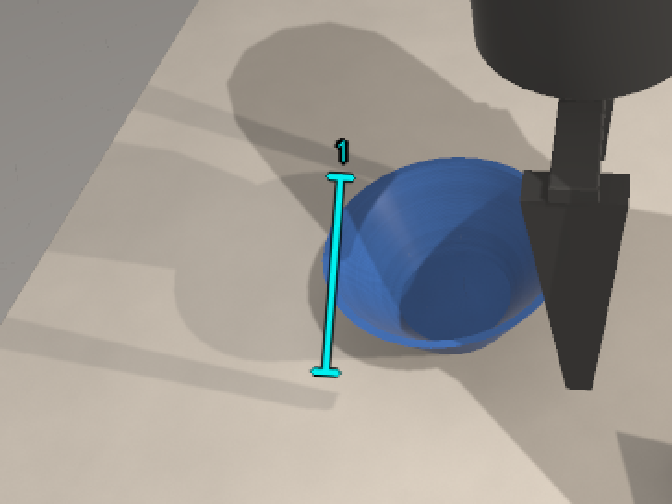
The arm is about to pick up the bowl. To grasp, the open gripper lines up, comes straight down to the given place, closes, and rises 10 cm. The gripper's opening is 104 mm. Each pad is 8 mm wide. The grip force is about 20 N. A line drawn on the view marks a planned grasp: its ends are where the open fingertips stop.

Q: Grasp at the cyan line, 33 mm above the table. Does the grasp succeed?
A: No
